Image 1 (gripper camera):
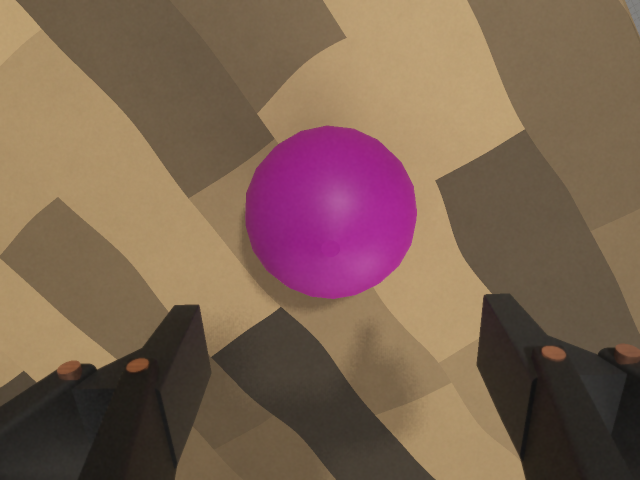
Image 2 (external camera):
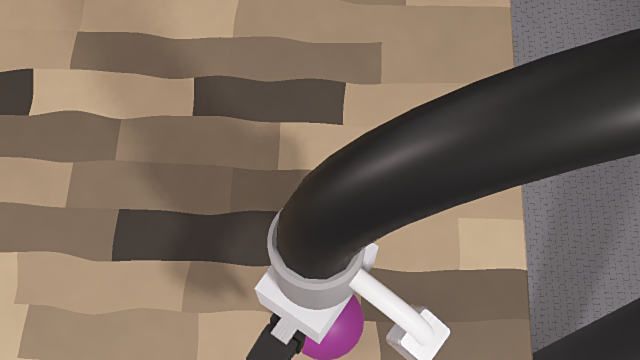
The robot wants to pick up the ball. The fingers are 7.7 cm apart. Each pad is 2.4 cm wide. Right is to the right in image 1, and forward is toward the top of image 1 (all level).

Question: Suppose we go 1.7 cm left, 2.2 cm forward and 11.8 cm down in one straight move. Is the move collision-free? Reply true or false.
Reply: false
